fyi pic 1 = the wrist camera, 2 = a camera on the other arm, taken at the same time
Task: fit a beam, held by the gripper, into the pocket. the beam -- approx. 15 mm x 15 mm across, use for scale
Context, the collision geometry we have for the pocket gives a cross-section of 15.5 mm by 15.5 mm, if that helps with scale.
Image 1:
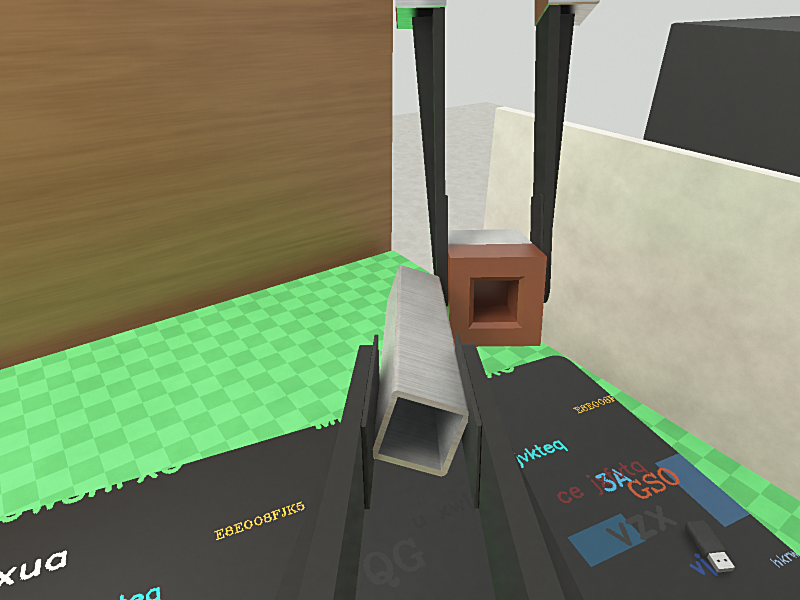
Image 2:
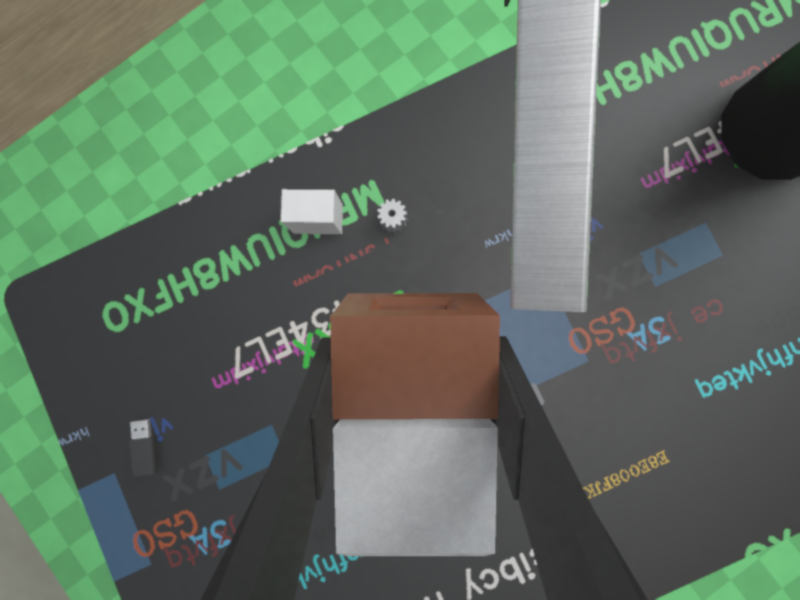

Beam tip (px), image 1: (413, 290)
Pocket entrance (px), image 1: (496, 303)
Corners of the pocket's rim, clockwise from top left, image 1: (474, 282), (519, 281), (517, 323), (473, 324)
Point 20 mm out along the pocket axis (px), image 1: (506, 323)
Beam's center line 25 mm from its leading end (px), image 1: (414, 314)
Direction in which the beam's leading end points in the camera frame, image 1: [0.01, -0.31, 0.95]
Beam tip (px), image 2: (549, 305)
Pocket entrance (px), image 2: (413, 302)
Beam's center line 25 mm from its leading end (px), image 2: (553, 186)
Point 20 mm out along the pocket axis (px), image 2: (413, 212)
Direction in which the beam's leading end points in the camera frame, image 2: [0.01, 0.99, 0.15]
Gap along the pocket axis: 0.2 mm
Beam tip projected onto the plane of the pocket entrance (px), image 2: (549, 305)
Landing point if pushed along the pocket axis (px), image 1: (413, 290)

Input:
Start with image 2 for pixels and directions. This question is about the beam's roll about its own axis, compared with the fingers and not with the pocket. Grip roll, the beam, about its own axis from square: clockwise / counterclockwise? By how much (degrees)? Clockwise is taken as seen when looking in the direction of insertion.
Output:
18° clockwise

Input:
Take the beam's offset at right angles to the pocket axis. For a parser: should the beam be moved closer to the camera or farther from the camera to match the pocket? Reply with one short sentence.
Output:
It should be moved farther from the camera.

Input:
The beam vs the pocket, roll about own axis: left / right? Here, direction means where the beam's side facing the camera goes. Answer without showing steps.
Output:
Left

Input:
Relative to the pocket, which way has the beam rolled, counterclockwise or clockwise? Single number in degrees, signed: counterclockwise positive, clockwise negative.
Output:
-18

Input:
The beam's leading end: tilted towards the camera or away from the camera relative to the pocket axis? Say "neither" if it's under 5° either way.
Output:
neither

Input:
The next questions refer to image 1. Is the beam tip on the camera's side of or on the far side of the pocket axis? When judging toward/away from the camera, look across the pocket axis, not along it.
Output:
Camera's side

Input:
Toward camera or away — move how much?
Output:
12.9 mm away from the camera.
